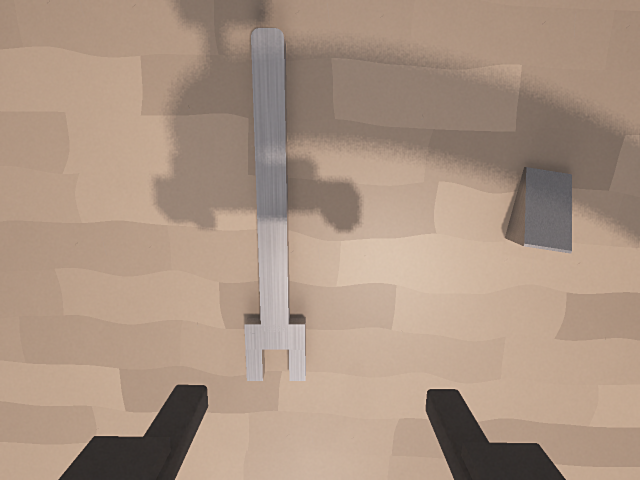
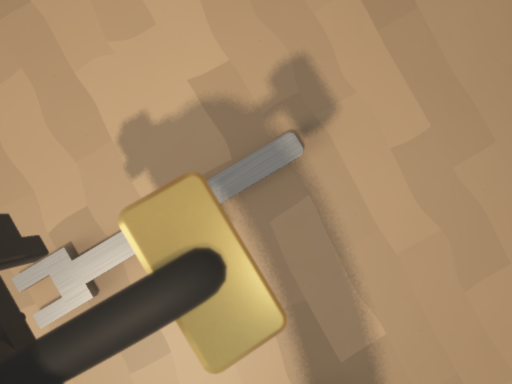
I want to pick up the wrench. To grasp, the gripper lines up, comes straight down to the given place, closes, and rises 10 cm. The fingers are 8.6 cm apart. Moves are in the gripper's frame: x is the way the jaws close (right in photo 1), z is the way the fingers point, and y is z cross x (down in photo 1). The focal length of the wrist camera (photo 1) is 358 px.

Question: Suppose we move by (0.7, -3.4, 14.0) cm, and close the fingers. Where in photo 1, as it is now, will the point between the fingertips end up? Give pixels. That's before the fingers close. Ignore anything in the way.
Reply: (328, 238)

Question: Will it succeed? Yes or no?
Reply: No
